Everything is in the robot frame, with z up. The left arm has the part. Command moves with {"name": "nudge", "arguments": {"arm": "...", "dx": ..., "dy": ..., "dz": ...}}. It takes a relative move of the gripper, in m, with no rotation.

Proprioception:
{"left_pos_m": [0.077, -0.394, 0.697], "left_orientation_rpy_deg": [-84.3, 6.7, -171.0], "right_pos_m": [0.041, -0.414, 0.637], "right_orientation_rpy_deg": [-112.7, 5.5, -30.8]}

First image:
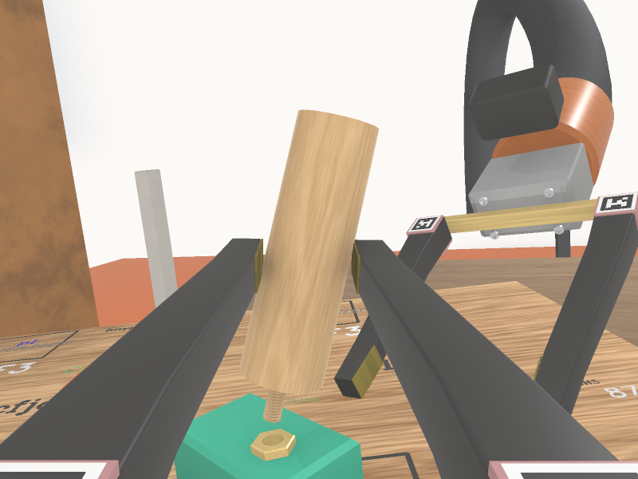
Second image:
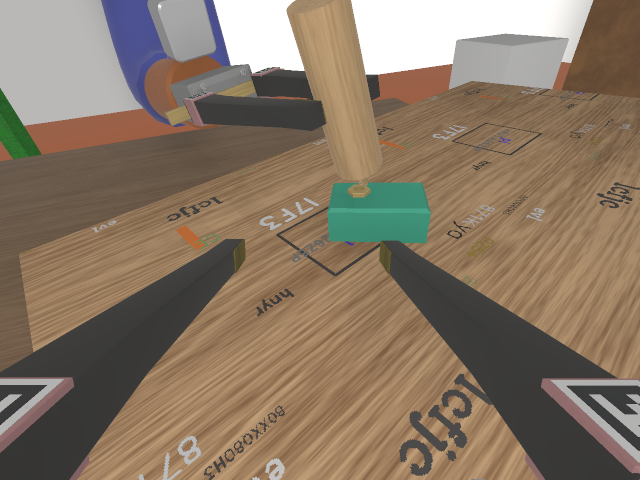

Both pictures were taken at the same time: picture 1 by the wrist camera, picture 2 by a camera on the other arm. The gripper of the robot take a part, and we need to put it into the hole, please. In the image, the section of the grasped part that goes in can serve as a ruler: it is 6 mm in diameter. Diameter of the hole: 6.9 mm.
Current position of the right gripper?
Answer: [0.041, -0.414, 0.637]
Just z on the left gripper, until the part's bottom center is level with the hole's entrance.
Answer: {"name": "nudge", "arguments": {"arm": "left", "dx": 0.000, "dy": 0.000, "dz": -0.005}}
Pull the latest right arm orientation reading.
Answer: [-112.7, 5.5, -30.8]
